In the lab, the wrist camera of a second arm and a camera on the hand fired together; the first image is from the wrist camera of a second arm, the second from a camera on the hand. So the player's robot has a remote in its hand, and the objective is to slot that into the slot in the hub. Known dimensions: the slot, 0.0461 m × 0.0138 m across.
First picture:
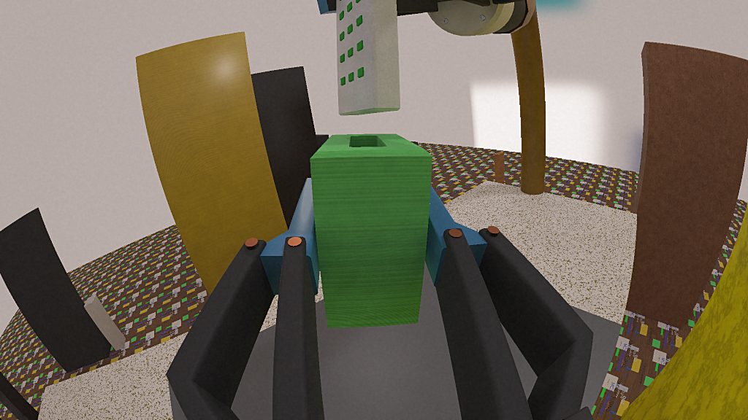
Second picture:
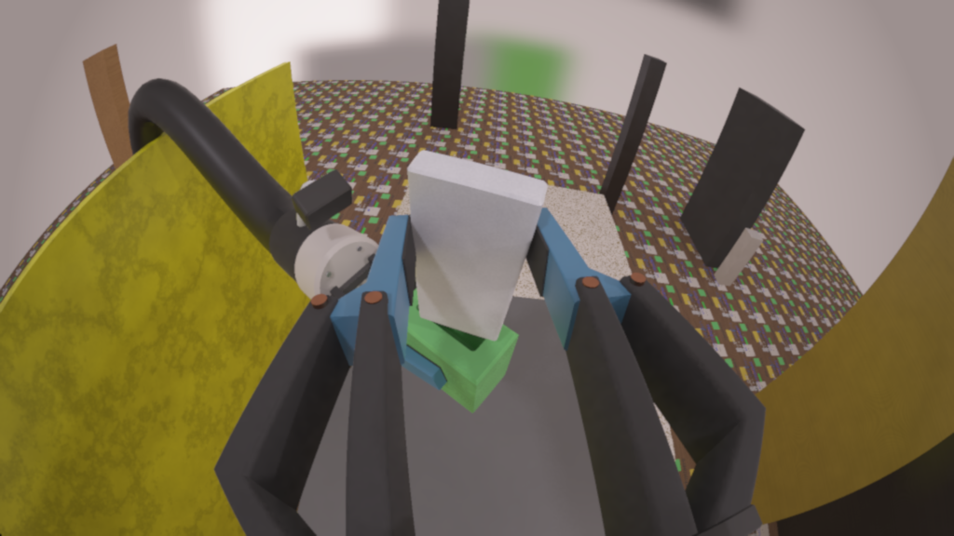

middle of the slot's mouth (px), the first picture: (365, 140)
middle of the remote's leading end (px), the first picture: (365, 113)
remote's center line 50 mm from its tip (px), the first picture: (362, 13)
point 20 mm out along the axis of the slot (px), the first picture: (365, 95)
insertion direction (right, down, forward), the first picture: [0.00, 0.94, 0.33]
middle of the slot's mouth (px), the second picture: (450, 321)
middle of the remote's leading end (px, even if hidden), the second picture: (460, 320)
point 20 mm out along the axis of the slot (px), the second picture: (449, 304)
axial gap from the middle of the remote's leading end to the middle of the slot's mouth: 12.0 mm
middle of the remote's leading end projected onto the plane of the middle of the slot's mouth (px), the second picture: (460, 330)
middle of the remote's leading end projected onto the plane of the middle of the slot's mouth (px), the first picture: (365, 138)
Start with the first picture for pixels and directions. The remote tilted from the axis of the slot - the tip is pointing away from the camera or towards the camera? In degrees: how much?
towards, 3 deg
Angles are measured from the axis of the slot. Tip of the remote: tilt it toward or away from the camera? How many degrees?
Away, 3°
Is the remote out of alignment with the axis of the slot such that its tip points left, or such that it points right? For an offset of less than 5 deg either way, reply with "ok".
ok
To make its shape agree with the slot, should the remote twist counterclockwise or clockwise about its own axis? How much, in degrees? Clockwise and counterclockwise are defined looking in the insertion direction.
clockwise, 22 deg
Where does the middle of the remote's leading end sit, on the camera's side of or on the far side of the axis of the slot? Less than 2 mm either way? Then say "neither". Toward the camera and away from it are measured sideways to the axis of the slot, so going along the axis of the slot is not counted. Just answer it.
far side
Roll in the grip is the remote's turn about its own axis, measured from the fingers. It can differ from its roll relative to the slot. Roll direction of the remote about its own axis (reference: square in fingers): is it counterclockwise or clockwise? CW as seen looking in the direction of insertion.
clockwise
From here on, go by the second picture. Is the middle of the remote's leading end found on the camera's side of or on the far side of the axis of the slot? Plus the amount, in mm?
camera's side, 5.7 mm
